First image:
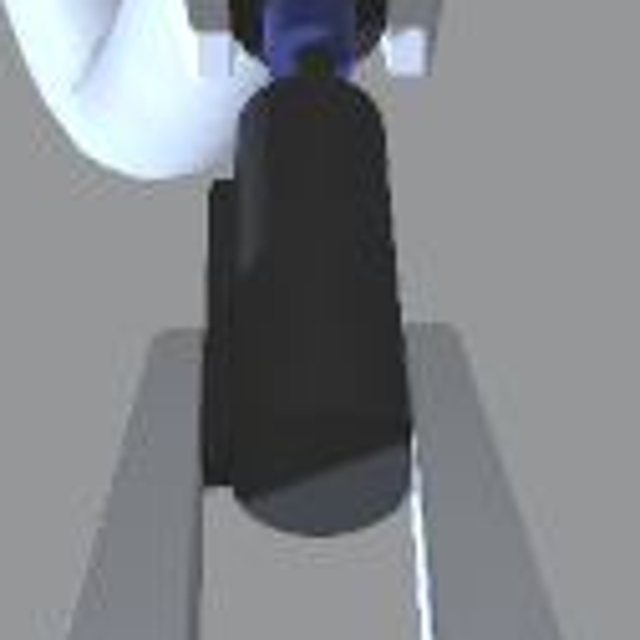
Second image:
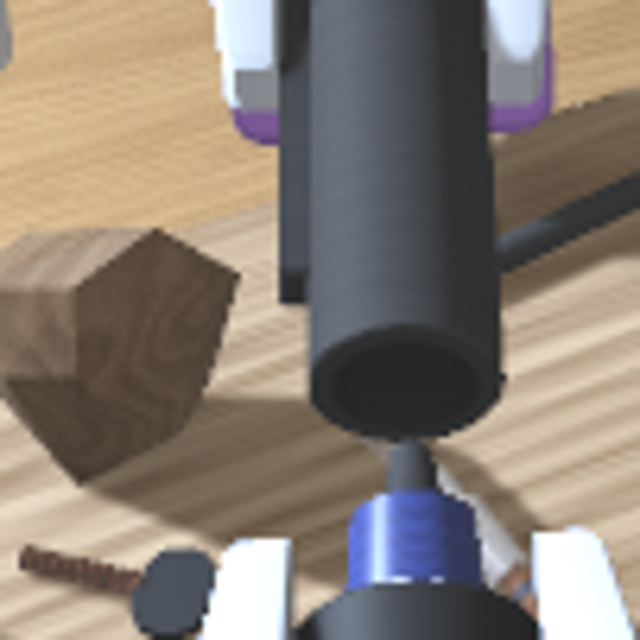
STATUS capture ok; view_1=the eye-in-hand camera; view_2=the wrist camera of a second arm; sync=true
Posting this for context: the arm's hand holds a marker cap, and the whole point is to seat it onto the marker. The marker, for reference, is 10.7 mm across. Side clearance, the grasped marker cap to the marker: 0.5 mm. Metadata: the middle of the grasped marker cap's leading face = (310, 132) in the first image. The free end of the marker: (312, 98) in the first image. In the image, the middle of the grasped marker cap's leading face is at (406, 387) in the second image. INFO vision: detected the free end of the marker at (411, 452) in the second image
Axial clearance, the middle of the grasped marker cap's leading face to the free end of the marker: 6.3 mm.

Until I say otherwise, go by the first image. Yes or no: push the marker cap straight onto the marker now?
Yes. It's lined up and straight, so slide it straight on.
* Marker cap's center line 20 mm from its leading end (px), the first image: (314, 257)
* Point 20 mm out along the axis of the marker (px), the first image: (316, 216)
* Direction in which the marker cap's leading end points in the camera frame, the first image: [-0.04, -0.63, 0.78]
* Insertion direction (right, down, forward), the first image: [-0.04, -0.63, 0.78]
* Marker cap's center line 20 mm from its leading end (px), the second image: (400, 194)
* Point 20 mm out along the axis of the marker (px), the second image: (405, 252)
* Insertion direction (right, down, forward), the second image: [0.03, 0.82, -0.57]
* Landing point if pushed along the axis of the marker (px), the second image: (407, 453)
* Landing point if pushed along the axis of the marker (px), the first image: (309, 97)

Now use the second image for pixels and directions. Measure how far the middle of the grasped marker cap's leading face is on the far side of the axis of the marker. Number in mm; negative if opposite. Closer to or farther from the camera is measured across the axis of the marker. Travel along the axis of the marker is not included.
0

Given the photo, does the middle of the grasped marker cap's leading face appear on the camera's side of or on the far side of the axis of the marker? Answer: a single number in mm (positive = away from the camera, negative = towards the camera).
0
